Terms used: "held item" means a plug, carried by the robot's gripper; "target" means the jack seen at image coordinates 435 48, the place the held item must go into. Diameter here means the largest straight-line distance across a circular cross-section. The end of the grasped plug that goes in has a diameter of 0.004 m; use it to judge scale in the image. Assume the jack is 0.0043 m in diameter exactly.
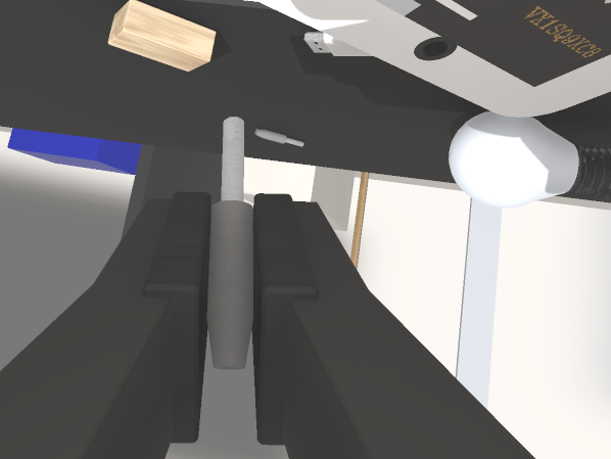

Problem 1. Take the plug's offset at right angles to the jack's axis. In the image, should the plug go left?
No
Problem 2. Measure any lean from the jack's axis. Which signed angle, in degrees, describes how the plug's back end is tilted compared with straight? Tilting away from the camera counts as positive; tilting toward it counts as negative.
-4°
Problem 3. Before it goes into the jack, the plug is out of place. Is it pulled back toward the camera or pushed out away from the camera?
Pushed out
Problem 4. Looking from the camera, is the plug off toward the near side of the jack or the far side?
Far side
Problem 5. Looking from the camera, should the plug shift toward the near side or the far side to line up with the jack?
Near side
